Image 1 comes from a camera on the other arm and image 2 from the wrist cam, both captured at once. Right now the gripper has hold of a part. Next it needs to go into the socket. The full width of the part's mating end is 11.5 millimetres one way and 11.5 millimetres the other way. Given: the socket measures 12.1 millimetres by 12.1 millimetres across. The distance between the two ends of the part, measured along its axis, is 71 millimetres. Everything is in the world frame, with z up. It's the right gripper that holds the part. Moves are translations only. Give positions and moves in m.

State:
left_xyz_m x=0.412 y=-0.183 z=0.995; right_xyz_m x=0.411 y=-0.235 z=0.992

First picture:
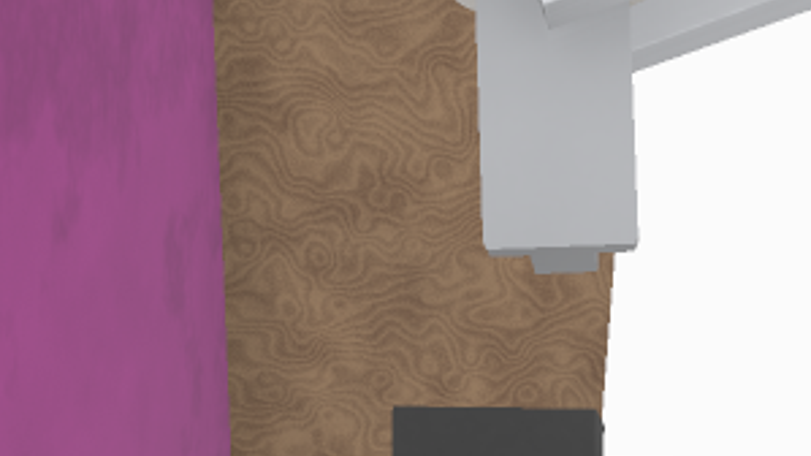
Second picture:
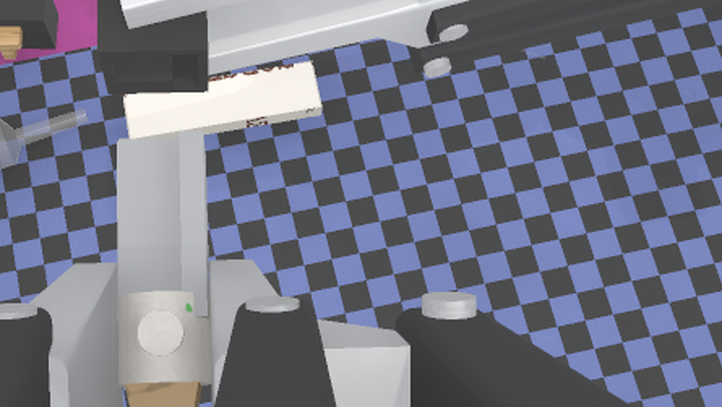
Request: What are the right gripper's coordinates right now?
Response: x=0.411 y=-0.235 z=0.992
